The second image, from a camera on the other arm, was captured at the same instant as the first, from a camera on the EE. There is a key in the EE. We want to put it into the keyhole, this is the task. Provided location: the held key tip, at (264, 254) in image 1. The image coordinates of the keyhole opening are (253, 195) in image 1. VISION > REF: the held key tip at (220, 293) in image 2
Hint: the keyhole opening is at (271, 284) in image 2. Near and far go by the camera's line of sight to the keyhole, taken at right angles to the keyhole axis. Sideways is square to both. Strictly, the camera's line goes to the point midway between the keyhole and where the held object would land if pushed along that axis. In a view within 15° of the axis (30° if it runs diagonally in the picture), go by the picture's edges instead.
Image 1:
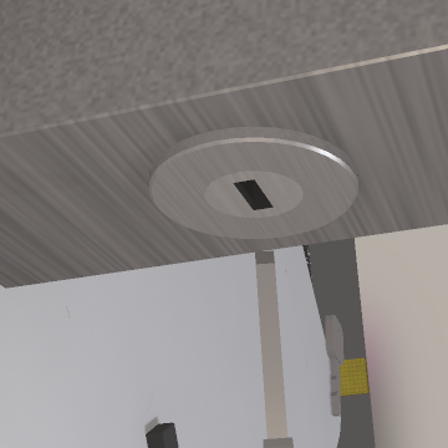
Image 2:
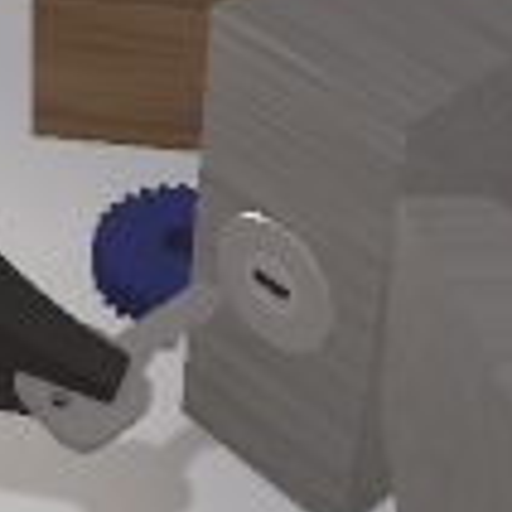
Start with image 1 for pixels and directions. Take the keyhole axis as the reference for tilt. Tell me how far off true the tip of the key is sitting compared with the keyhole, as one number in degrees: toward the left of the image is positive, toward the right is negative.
3°
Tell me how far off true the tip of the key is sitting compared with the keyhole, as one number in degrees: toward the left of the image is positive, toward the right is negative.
3°
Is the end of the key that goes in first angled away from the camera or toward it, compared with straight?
toward
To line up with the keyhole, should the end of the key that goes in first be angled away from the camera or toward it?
away
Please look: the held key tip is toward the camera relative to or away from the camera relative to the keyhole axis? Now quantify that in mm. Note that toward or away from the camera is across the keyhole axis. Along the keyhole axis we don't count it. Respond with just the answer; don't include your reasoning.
Toward, 3.8 mm
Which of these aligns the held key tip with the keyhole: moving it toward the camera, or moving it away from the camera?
Away
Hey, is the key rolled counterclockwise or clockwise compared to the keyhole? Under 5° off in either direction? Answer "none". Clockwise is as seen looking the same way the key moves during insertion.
Clockwise
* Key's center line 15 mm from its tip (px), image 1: (271, 361)
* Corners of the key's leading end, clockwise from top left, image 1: (255, 251), (273, 250), (273, 257), (255, 259)
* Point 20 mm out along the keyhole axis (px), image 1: (254, 325)
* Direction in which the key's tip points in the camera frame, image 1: [-0.06, -0.92, 0.39]
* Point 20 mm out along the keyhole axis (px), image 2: (198, 334)
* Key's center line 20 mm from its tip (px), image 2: (147, 343)
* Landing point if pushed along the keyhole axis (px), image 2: (260, 266)
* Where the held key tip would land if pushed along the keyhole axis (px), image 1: (263, 182)
